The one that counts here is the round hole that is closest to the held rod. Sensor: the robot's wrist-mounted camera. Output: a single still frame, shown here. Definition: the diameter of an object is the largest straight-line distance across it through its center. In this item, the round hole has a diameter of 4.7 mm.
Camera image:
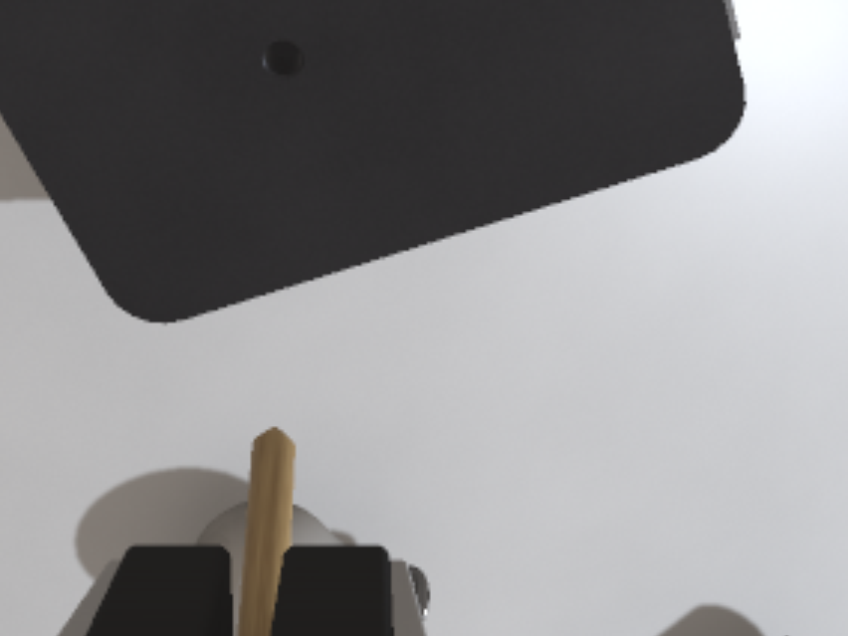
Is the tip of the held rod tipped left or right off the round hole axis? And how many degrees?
left, 1.0°
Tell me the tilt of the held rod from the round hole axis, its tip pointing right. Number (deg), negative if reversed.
-1.0
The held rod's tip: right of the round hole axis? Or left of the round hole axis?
right
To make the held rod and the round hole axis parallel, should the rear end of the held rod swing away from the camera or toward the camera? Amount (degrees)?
toward, 0.2°
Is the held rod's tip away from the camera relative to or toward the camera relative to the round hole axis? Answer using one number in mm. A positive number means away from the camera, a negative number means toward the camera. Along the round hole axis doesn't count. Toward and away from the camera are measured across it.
5.6
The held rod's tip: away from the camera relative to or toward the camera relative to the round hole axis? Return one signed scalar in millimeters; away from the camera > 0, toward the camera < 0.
5.6
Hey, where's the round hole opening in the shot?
(283, 59)
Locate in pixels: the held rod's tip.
(274, 431)
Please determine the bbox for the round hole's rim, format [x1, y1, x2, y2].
[264, 41, 302, 76]
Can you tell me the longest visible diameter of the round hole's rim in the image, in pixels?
38 px
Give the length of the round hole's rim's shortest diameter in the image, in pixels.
34 px
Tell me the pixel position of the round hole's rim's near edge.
(285, 41)
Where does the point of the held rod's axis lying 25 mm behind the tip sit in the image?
(263, 614)
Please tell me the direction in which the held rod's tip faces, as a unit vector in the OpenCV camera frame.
[0.00, -0.71, 0.71]
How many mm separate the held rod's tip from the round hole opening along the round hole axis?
65.4 mm
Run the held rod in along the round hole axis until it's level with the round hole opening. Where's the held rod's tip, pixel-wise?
(304, 102)
